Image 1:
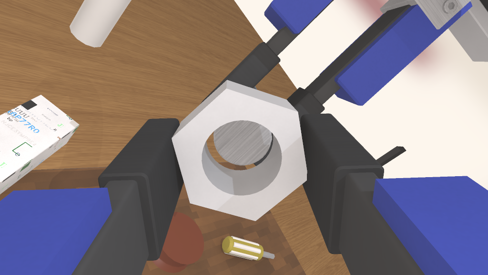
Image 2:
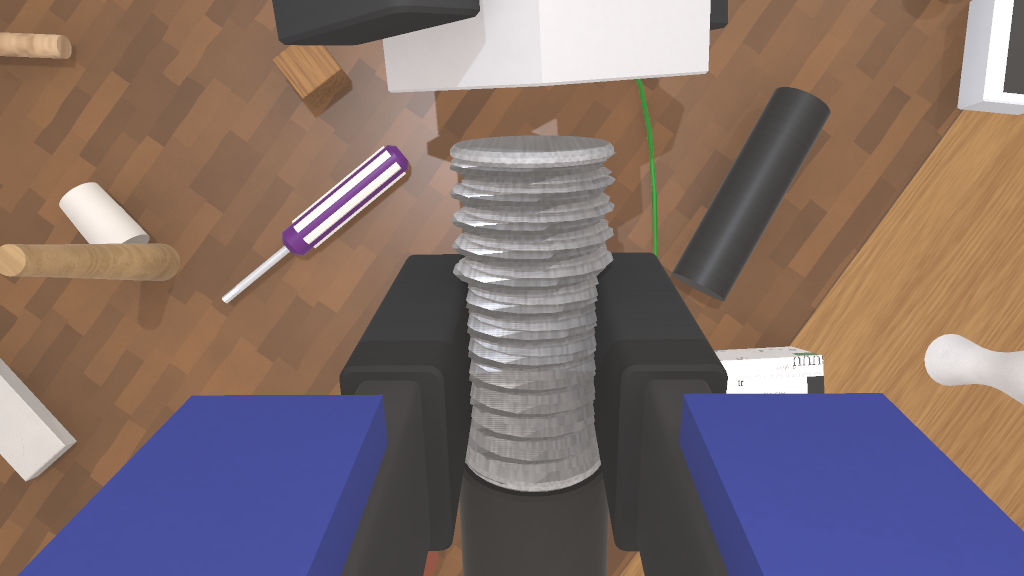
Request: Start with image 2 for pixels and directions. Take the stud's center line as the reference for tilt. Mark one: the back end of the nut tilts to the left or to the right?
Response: left
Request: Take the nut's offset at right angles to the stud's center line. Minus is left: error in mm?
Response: 2.2 mm
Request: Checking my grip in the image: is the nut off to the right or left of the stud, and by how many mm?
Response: Right, 2.2 mm
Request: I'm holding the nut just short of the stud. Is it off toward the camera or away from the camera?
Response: It's off toward the camera.
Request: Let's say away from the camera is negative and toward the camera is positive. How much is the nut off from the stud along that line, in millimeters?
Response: +0.6 mm
